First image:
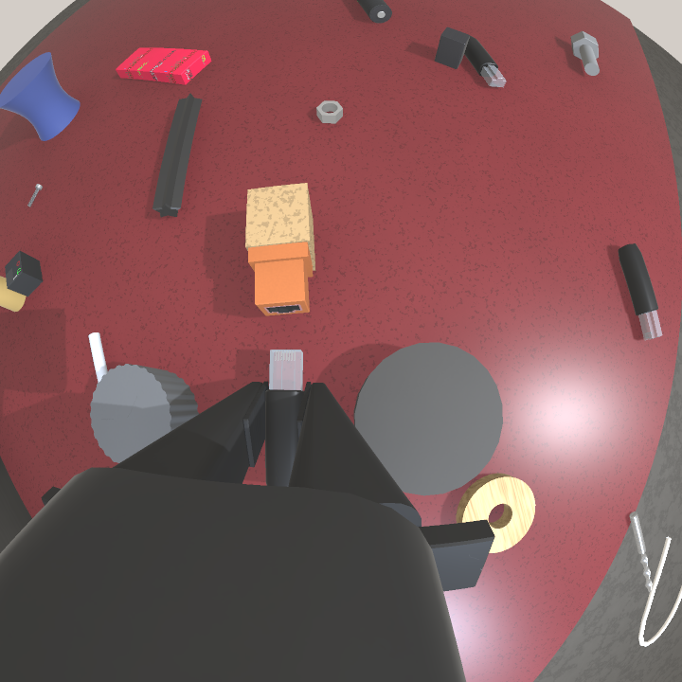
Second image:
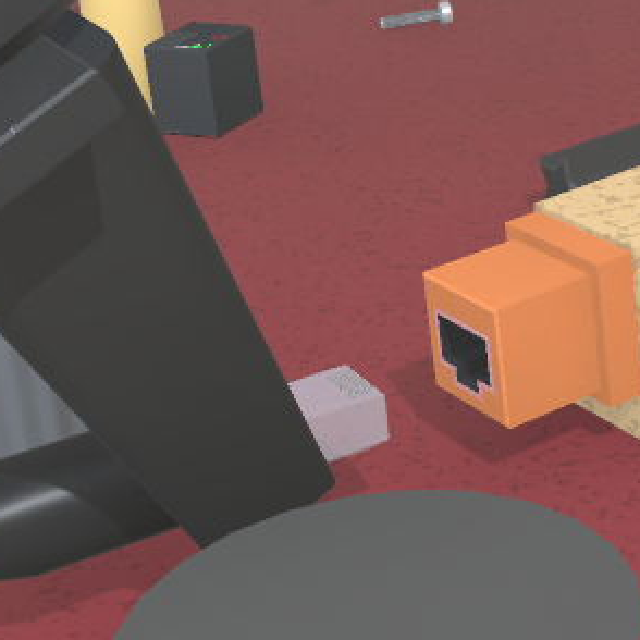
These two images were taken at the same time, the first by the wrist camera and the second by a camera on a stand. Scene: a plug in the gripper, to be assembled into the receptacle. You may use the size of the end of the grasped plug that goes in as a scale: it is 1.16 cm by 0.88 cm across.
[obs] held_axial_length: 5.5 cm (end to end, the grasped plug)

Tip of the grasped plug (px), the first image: (286, 350)
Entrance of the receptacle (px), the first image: (283, 308)
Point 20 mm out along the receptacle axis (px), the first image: (286, 361)
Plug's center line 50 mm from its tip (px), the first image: (286, 483)
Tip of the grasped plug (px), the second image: (368, 401)
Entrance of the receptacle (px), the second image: (463, 350)
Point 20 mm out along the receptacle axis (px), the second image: (339, 398)
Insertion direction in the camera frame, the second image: [0.82, -0.24, 0.53]
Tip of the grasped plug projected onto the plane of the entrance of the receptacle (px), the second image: (466, 362)
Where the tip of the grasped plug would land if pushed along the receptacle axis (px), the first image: (285, 309)
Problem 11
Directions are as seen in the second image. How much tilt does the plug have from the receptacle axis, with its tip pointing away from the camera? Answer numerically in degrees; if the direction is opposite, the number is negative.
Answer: -3.2
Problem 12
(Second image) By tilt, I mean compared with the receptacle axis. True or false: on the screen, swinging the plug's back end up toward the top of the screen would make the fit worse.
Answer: True
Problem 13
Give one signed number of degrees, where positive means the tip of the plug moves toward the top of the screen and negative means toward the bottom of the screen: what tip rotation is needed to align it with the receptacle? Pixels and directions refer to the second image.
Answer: 3.0
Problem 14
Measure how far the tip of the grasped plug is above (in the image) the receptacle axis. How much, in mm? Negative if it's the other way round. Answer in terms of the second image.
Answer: -1.7
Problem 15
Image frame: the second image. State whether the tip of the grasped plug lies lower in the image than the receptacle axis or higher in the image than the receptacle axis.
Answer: Lower
